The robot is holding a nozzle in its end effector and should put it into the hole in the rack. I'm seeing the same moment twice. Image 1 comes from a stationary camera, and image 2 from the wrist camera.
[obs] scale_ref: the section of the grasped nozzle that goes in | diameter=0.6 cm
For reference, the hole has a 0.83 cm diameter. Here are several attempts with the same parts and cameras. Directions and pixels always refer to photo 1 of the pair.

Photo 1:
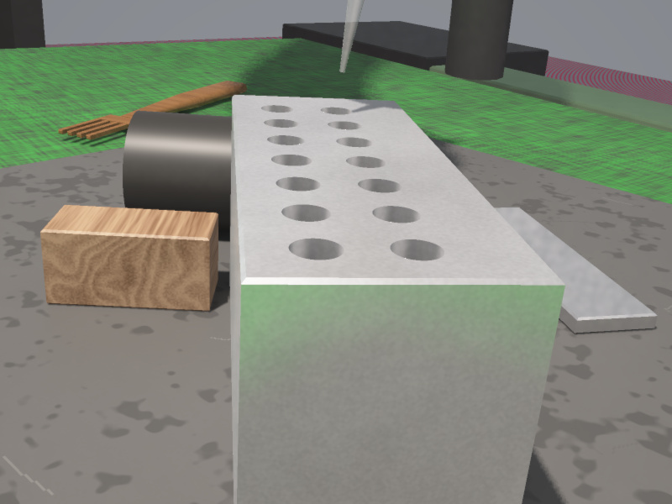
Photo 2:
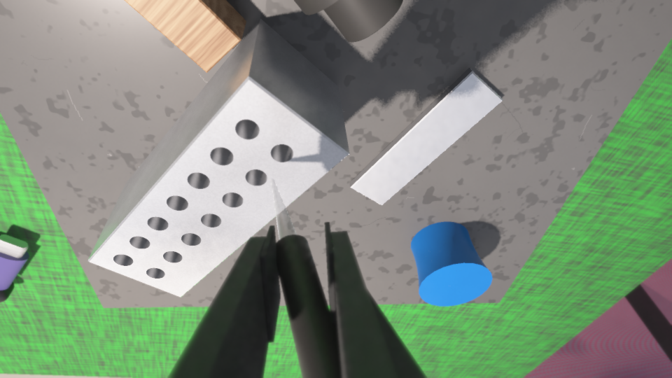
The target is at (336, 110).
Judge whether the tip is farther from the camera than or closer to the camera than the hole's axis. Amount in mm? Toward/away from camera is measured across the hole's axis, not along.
5 mm closer
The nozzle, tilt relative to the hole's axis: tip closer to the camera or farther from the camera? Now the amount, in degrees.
10 degrees closer
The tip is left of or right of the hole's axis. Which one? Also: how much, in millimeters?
1 mm right
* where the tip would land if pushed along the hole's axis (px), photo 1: (339, 115)

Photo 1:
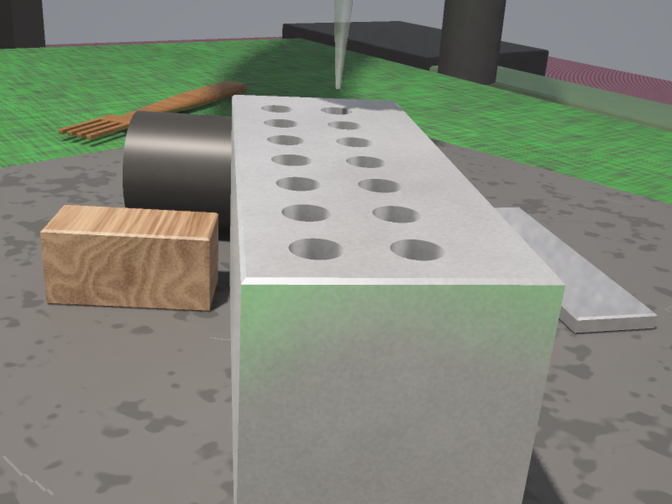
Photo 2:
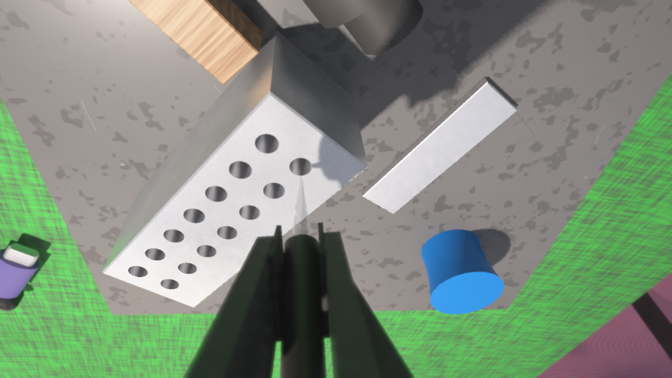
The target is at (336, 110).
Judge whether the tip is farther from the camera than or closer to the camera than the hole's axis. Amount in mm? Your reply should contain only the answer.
0 mm
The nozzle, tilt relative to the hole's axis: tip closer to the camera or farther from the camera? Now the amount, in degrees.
0 degrees
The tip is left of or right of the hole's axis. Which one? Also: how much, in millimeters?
0 mm
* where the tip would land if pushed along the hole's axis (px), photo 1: (336, 110)

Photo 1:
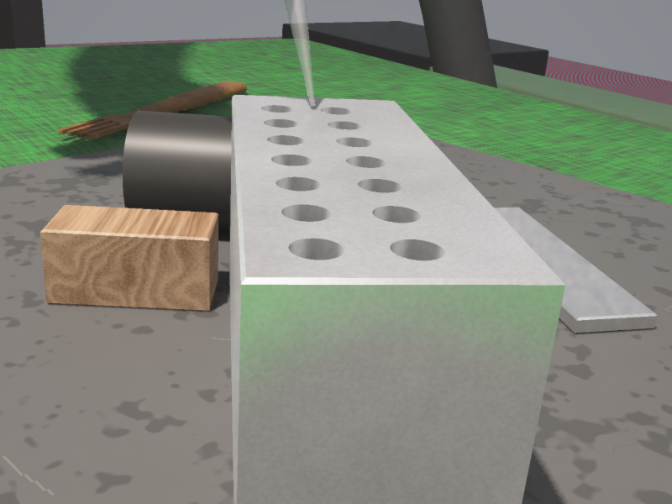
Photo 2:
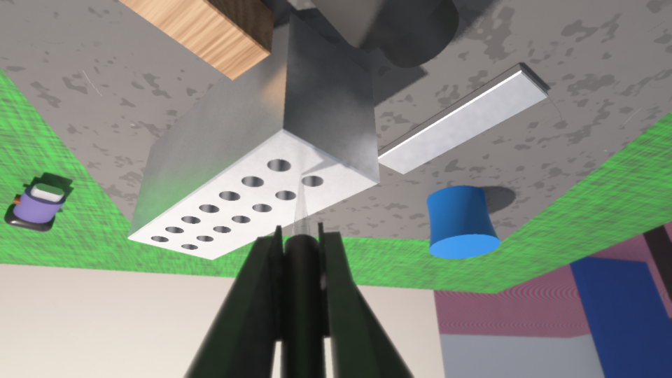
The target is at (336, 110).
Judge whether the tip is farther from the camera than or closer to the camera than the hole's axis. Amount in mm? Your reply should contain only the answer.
0 mm
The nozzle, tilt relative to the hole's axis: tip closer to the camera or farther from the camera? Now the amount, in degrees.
15 degrees closer
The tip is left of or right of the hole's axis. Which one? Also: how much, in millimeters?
6 mm left
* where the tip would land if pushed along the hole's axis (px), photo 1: (312, 109)

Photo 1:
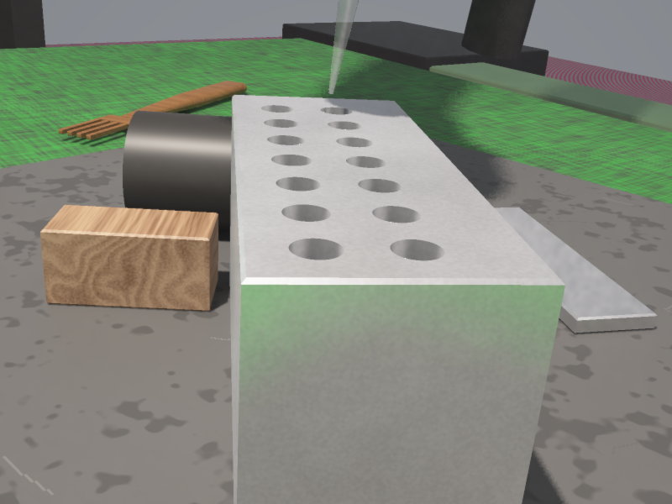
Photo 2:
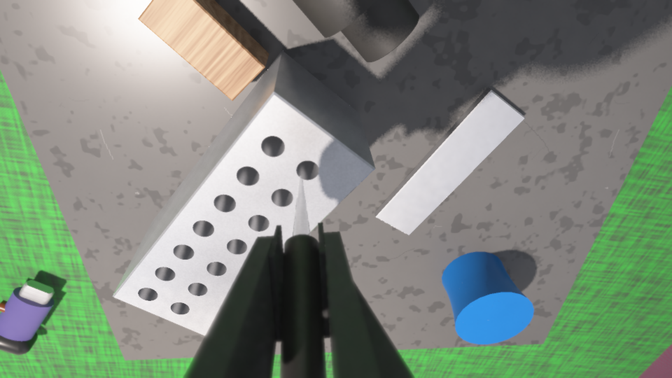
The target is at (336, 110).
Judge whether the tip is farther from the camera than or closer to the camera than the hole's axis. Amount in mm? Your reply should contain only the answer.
2 mm closer
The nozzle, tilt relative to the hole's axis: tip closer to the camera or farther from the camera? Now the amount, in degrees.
5 degrees farther
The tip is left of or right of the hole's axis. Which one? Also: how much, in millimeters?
2 mm left
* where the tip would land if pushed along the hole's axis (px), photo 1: (329, 111)

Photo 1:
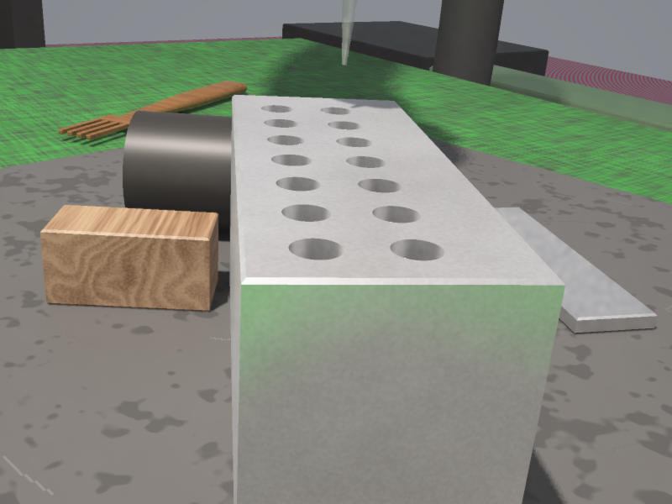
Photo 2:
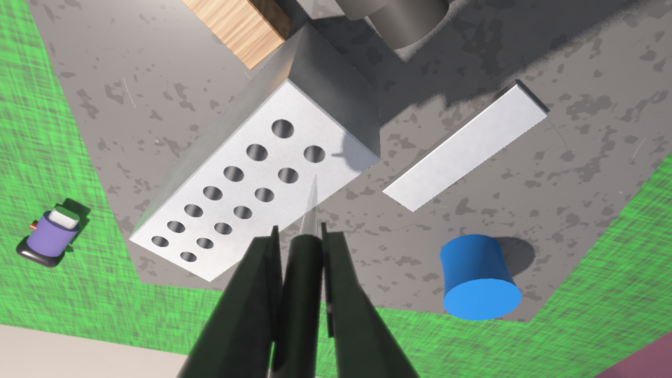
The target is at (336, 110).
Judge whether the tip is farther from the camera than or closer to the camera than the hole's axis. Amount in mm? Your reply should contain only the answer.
1 mm farther
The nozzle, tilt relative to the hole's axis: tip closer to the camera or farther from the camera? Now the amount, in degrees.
1 degree closer
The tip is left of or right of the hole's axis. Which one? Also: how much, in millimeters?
1 mm right
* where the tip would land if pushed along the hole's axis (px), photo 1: (341, 110)
